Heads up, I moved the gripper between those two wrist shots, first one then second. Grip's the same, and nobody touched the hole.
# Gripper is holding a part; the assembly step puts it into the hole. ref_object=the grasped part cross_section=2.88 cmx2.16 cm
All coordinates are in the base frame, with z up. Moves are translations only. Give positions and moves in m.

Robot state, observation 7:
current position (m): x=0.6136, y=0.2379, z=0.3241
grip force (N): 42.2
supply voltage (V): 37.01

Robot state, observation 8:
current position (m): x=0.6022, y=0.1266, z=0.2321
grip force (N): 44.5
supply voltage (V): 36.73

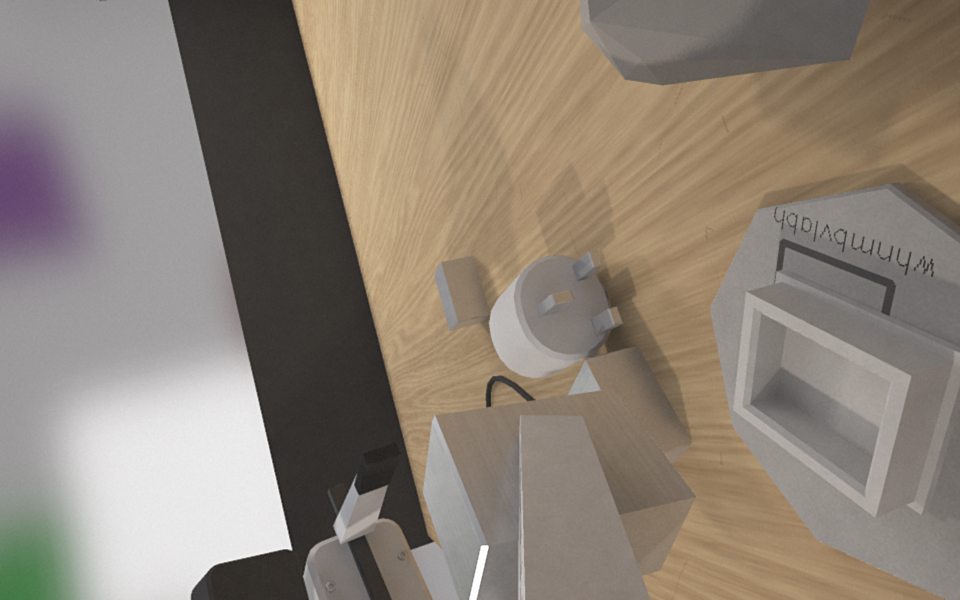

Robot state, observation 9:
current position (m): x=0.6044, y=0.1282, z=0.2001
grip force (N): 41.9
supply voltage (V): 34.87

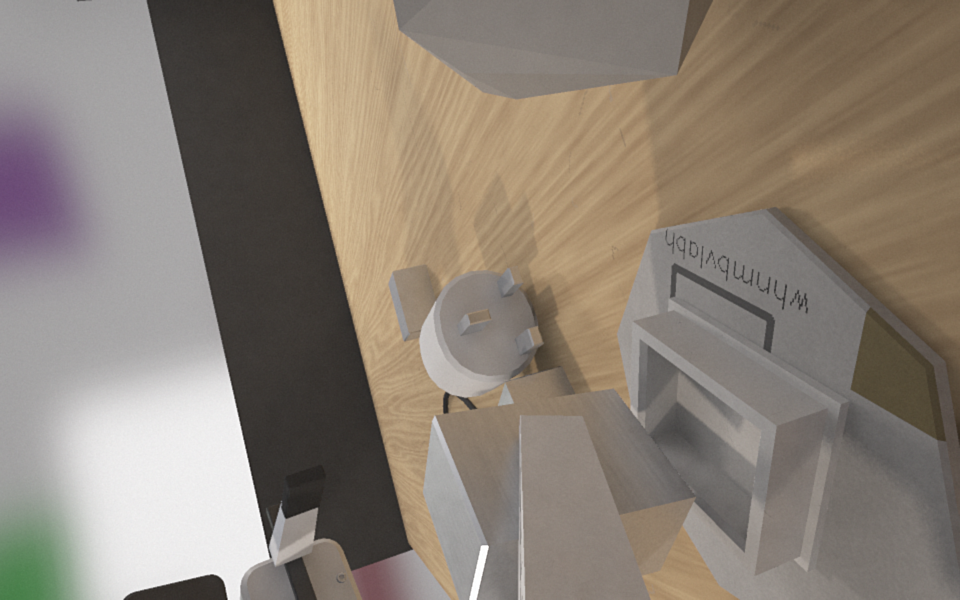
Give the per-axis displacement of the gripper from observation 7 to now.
x=-0.0092, y=-0.1097, z=-0.1240
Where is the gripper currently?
x=0.6044, y=0.1282, z=0.2001
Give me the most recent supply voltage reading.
34.87 V
